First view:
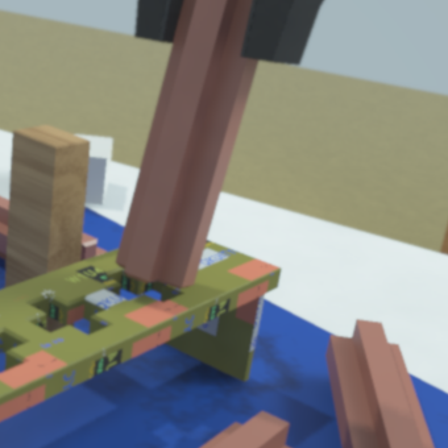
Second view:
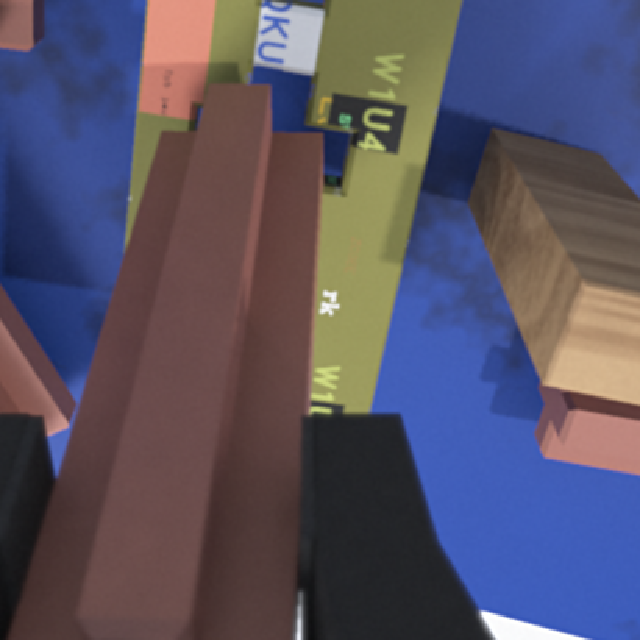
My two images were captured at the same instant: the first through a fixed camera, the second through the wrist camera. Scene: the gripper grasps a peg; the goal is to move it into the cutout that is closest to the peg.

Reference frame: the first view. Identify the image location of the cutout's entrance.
[141, 283]
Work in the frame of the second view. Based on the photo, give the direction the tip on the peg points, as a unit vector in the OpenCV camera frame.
[0.04, -0.66, 0.75]
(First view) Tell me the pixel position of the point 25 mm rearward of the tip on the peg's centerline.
[174, 201]
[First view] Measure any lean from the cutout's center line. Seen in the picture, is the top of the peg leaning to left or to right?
right
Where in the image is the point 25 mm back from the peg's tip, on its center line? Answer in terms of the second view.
[228, 245]
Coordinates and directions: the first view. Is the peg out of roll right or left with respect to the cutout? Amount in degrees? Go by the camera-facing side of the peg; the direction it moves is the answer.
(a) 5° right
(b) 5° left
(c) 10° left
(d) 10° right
d
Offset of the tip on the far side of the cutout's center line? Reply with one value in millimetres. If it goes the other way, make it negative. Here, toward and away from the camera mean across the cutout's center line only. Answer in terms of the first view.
-2.2
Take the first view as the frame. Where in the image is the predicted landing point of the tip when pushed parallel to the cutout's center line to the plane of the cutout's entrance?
[151, 287]
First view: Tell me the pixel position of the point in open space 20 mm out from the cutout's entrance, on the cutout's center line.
[148, 225]
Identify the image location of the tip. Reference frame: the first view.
[153, 276]
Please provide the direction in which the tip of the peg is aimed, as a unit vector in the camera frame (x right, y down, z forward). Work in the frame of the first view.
[-0.23, 0.94, 0.27]
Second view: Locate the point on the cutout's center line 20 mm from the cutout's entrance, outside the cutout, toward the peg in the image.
[265, 189]
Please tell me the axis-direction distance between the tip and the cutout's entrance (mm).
3.8
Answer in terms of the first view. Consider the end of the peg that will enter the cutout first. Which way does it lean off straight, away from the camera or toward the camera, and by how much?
Toward the camera, 11°
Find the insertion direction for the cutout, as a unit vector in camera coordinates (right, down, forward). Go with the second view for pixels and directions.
[0.00, -0.46, 0.89]
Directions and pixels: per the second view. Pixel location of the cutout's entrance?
[270, 150]
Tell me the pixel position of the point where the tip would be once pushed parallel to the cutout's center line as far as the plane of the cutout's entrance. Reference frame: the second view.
[245, 147]
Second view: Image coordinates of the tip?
[244, 154]
